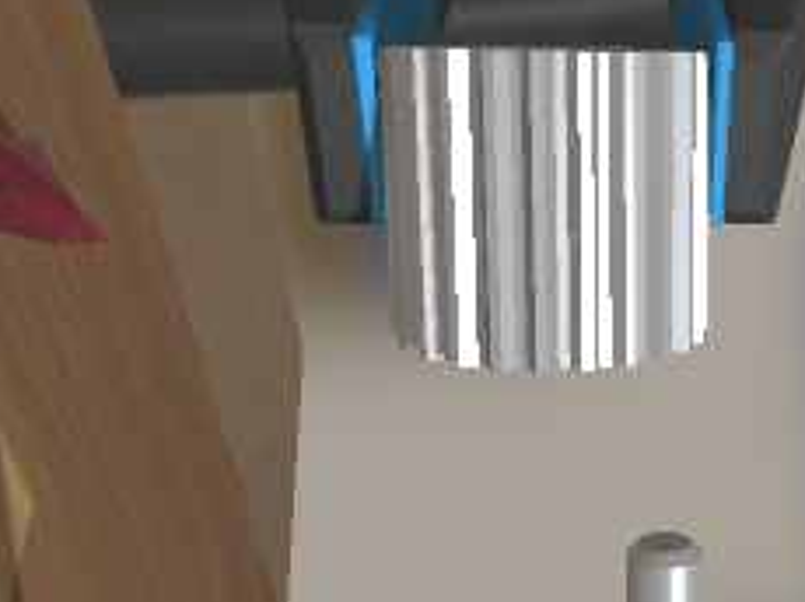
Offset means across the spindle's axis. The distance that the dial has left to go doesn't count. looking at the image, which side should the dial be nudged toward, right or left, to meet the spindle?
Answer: right

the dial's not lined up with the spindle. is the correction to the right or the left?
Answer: to the right

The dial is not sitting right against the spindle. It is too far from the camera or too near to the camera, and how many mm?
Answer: Too far from the camera, by 6.1 mm.

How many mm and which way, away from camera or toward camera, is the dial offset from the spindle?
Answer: 6.1 mm away from the camera.
